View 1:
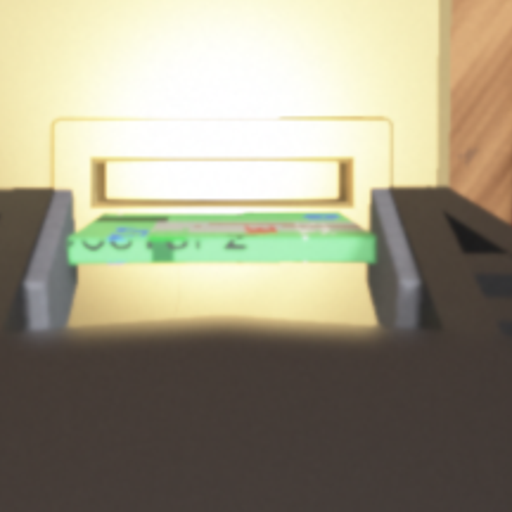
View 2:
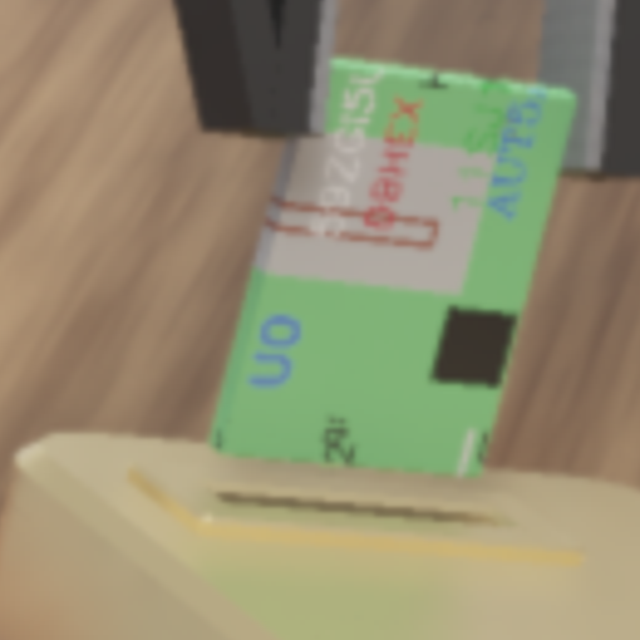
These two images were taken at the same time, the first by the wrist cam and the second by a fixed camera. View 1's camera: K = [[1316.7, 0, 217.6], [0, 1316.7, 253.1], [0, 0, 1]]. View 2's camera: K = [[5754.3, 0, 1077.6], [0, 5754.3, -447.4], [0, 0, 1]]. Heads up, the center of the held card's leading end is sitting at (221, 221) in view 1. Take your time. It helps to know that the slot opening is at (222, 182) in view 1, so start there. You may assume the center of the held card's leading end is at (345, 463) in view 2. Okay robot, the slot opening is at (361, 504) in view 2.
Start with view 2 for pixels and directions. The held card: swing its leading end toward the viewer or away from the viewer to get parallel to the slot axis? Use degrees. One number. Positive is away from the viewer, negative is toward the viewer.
0.8
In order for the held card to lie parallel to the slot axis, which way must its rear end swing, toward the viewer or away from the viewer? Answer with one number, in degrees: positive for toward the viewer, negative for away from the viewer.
0.8
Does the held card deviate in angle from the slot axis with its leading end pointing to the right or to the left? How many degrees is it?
Right, 0.6 degrees
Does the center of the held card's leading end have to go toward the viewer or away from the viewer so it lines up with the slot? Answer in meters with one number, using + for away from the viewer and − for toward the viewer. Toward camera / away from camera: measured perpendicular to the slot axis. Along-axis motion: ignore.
-0.0034
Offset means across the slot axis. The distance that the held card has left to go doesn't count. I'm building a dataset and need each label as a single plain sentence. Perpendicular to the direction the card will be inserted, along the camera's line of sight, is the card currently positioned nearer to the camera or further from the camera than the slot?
It is positioned further from the camera.
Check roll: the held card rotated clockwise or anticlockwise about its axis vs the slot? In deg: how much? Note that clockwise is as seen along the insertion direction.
Anticlockwise, 0.2 degrees
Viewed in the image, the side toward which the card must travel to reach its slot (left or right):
Right
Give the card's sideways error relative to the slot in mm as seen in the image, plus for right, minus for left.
-2.0 mm
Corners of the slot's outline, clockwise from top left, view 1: (95, 162), (348, 162), (348, 202), (96, 203)
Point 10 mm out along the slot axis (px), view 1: (222, 185)
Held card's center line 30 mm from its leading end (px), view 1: (222, 248)
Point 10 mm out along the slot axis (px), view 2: (393, 383)
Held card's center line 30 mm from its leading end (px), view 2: (438, 100)
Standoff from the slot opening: 0.0020 m
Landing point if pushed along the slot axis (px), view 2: (338, 487)
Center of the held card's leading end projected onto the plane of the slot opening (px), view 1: (221, 220)
